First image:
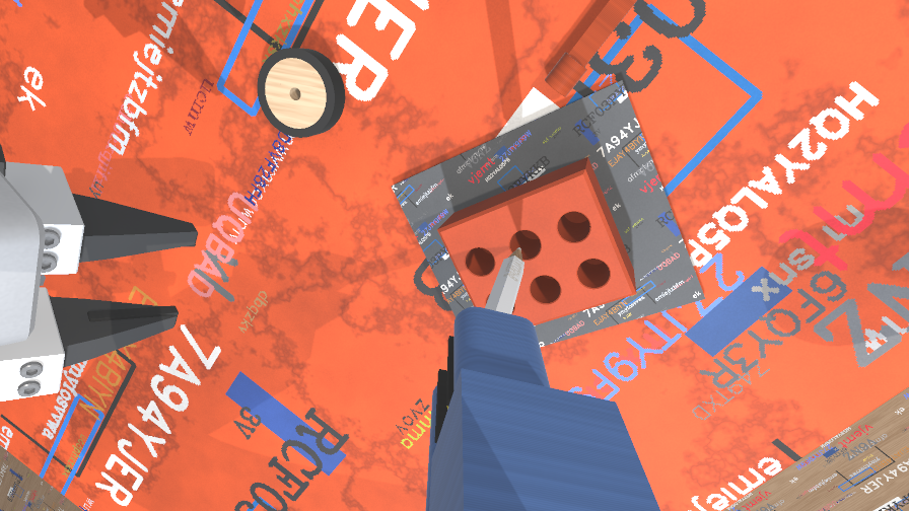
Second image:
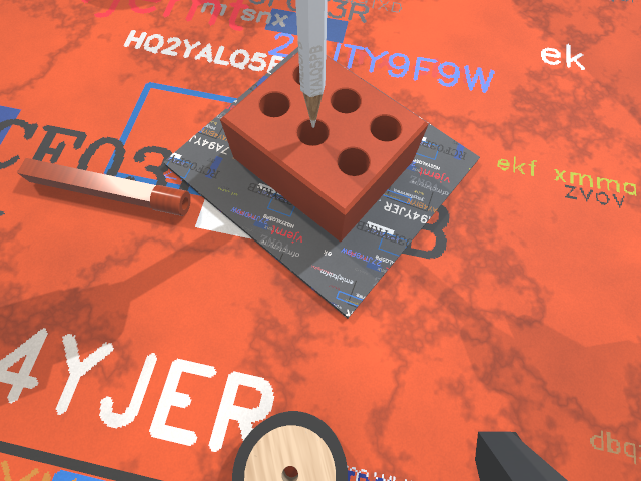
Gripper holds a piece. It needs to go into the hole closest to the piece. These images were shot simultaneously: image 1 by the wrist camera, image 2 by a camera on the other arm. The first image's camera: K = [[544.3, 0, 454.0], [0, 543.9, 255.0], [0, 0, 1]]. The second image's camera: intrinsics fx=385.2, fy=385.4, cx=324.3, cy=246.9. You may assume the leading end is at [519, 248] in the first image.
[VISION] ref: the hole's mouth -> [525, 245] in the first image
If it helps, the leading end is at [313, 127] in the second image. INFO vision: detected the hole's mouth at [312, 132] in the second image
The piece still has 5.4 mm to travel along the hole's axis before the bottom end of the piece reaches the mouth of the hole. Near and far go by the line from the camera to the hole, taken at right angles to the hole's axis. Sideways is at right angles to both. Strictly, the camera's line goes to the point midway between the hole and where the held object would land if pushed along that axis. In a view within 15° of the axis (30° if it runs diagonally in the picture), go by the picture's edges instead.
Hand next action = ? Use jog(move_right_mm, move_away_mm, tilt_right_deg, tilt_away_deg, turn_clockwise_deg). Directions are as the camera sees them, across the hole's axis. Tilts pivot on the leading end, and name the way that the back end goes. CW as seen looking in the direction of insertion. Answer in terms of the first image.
jog(1.6, -0.2, -2, 0, 0)
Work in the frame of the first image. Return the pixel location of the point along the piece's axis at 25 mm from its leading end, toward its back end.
[512, 270]
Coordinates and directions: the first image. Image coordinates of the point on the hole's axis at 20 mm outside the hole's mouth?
[517, 261]
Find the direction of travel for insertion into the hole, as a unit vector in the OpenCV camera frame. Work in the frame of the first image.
[0.26, -0.33, 0.91]
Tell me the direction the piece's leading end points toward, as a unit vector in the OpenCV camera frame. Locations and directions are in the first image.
[0.22, -0.35, 0.91]
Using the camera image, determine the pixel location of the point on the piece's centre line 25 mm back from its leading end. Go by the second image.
[312, 77]
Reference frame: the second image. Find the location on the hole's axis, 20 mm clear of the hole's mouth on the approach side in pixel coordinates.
[312, 98]
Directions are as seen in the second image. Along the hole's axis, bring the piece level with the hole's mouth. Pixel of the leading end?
[313, 135]
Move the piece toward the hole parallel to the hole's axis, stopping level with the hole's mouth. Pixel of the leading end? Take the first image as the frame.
[521, 244]
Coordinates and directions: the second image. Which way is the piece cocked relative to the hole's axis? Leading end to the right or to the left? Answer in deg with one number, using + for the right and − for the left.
0
